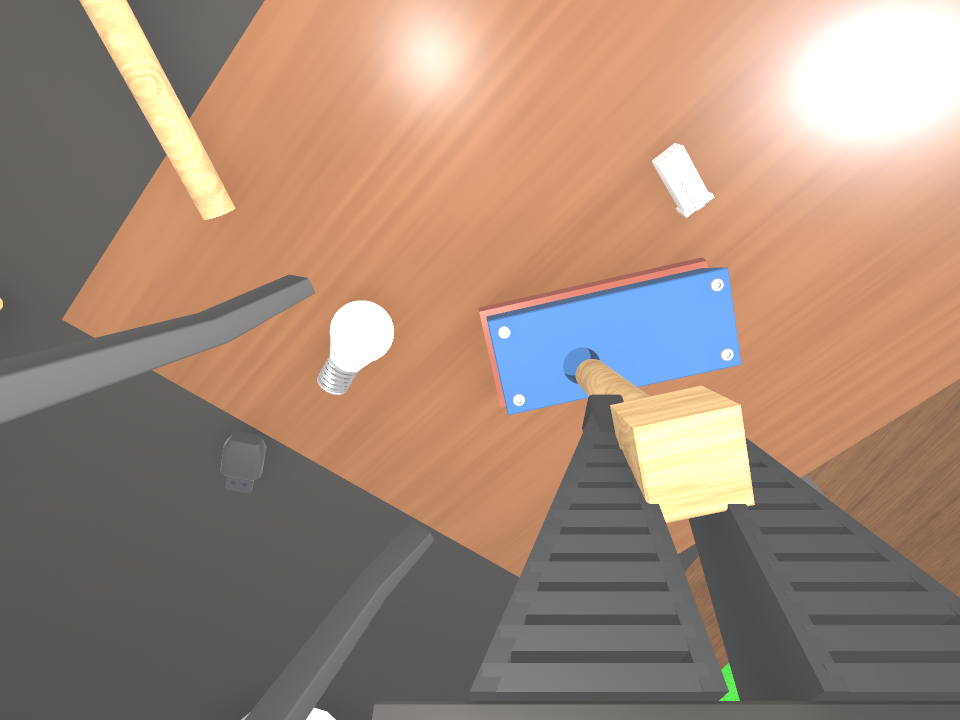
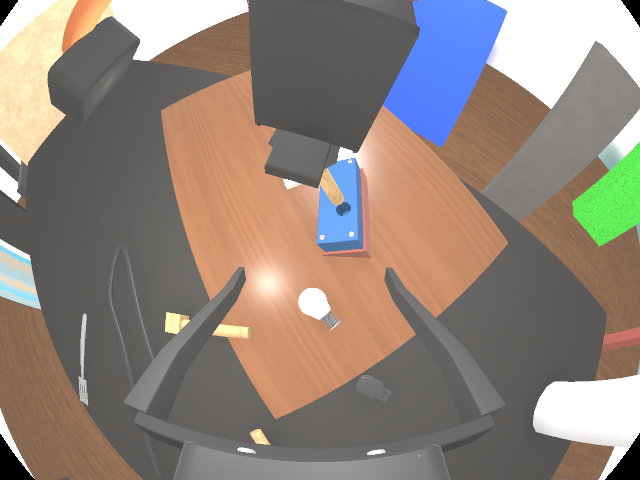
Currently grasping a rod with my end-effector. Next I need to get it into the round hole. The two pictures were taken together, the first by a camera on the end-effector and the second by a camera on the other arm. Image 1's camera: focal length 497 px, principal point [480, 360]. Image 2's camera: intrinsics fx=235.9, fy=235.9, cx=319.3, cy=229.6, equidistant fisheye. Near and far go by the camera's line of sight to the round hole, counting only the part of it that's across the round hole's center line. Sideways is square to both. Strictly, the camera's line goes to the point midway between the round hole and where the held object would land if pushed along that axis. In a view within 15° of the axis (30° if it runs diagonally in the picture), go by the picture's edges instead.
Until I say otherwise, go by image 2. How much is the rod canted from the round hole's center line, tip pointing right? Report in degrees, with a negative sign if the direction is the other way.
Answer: 0

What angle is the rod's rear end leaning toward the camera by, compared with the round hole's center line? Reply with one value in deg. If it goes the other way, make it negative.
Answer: 0

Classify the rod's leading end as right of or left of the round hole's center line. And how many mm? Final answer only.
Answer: Right, 0.1 mm
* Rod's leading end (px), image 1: [591, 374]
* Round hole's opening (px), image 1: [581, 365]
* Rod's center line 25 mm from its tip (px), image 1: [609, 390]
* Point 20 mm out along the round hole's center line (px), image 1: [593, 376]
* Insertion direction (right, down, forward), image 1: [0.00, -0.17, 0.99]
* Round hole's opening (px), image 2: [343, 208]
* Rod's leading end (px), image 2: [337, 199]
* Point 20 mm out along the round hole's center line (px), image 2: [336, 197]
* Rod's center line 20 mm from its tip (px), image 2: [329, 186]
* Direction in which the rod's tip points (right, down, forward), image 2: [0.37, 0.40, 0.84]
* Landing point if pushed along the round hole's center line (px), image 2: [343, 208]
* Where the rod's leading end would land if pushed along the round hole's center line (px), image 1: [582, 366]
